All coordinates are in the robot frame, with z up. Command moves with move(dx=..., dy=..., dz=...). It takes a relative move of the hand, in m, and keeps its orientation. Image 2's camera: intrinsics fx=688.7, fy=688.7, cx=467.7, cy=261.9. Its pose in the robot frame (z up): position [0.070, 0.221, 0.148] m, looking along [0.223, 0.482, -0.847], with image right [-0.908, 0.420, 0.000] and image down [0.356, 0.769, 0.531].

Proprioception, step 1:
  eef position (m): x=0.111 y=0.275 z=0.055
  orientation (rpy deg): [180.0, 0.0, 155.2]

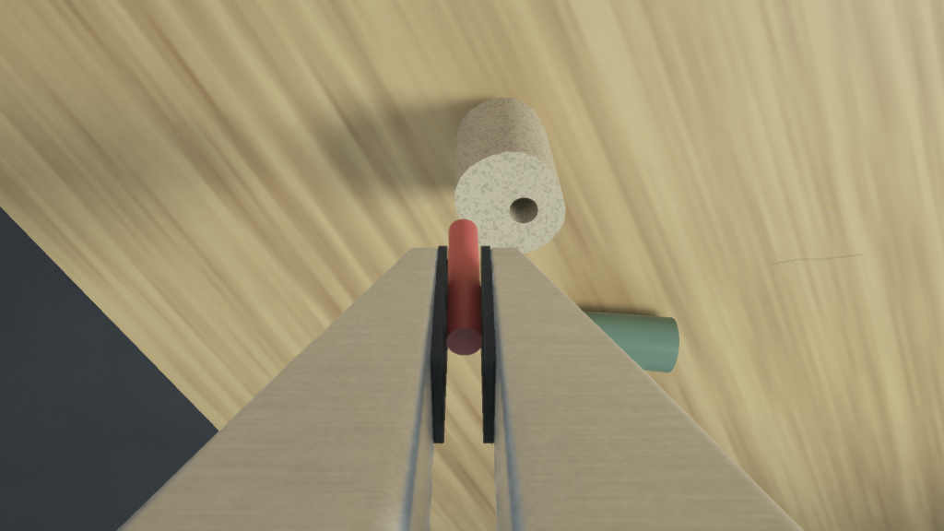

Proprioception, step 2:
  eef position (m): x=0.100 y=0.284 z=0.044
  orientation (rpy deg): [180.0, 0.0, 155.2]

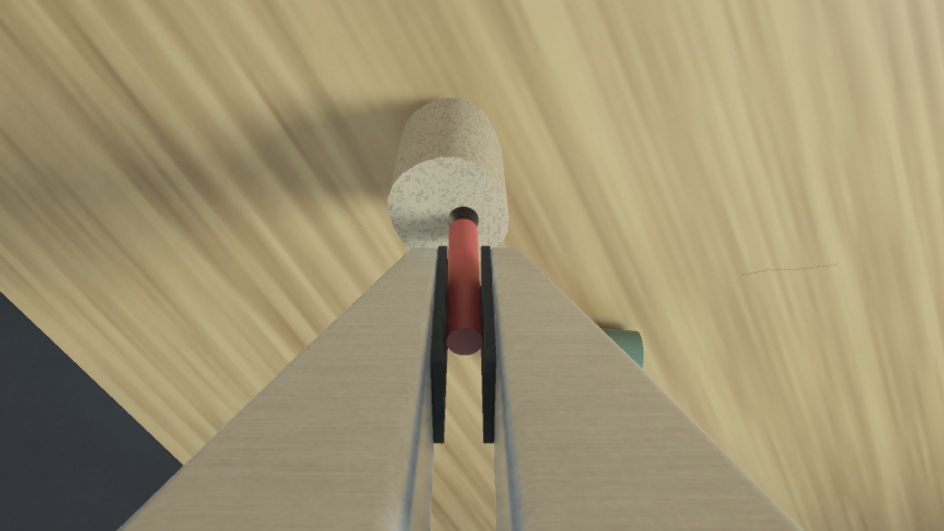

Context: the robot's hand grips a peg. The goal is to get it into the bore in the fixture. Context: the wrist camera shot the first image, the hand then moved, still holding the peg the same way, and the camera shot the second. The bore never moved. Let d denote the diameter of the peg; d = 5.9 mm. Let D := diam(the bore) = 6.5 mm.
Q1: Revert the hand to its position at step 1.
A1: move(dx=0.011, dy=-0.009, dz=0.011)
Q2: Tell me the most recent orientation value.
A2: [180.0, 0.0, 155.2]
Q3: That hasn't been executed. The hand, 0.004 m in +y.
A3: move(dx=0.000, dy=0.004, dz=0.000)
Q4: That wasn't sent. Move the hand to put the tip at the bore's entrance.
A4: move(dx=-0.001, dy=-0.001, dz=-0.002)
